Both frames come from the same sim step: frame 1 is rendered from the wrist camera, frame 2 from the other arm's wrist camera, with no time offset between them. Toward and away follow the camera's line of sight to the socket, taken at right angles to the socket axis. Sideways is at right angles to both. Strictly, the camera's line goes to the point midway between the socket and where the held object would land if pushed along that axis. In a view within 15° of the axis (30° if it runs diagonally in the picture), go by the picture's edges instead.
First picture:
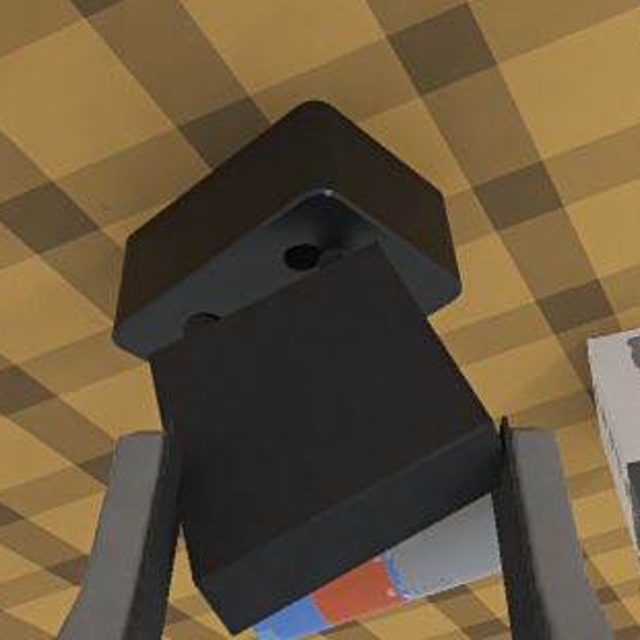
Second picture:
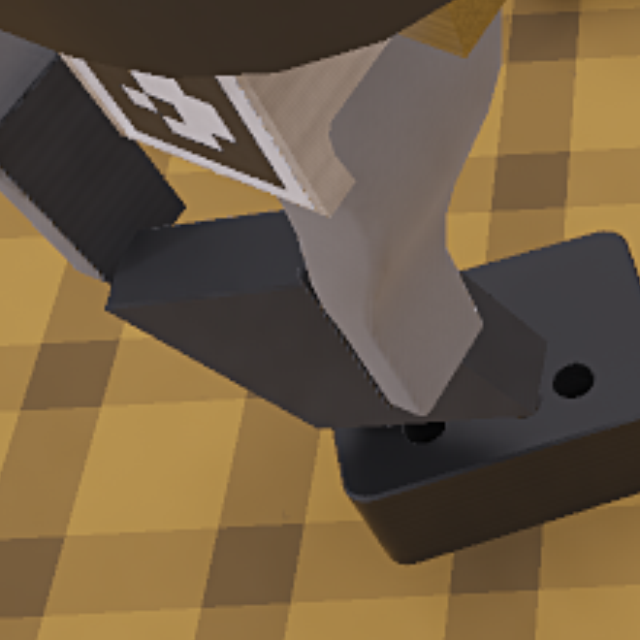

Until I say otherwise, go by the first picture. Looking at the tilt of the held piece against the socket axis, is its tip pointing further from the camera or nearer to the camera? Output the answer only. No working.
further

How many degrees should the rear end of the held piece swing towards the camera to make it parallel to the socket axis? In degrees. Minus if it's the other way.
-16

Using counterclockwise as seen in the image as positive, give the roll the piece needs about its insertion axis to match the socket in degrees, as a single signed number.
26

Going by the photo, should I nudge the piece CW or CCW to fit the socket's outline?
Nudge it 26° CCW.

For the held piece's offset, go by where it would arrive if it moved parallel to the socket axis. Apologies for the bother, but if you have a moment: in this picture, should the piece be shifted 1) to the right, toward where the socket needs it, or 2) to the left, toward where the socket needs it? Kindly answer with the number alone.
2

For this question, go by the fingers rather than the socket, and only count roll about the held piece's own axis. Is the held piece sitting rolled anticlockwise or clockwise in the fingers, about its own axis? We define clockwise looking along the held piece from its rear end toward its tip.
anticlockwise

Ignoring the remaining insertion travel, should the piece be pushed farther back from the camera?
Yes.
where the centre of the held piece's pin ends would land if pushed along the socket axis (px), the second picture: [468, 423]
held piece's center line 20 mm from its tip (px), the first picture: [303, 383]
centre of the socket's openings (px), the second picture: [499, 402]
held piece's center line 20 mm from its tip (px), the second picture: [368, 345]

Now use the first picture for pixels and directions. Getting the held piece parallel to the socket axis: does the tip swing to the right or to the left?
right

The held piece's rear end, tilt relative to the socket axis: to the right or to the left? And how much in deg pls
right, 13°
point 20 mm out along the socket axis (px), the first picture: [251, 409]
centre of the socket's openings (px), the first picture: [252, 292]
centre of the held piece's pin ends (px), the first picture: [265, 293]
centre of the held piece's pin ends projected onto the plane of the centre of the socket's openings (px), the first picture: [265, 271]
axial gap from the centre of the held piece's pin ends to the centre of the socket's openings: 4.0 mm
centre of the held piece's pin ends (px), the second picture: [461, 407]
